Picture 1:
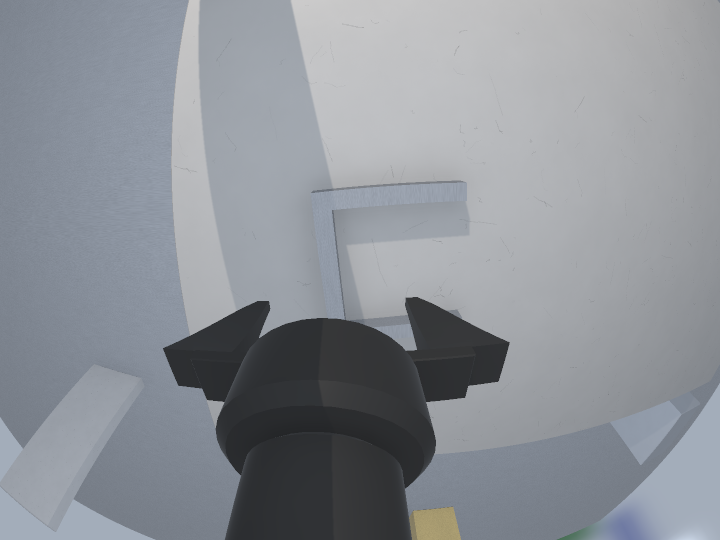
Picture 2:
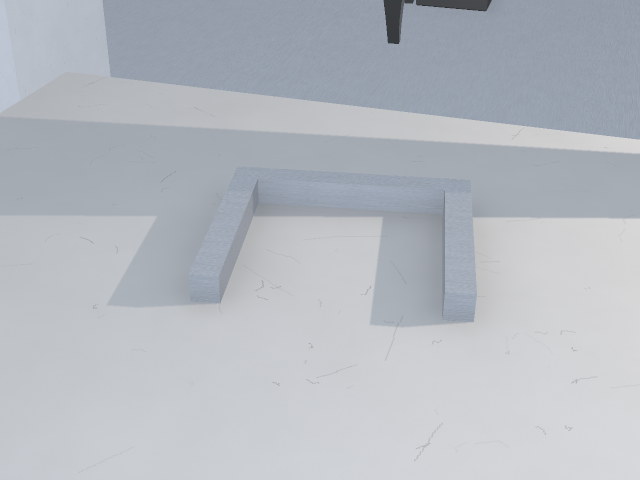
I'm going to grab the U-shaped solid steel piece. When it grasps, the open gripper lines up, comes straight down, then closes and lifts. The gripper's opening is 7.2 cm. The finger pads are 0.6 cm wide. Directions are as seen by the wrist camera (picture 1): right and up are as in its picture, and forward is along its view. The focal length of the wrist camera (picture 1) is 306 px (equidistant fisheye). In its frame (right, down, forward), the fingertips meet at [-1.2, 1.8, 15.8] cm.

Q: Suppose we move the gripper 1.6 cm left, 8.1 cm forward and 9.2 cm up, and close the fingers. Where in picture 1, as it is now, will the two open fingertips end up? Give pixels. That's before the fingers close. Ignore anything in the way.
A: [281, 179] and [369, 176]

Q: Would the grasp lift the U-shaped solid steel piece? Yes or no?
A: No
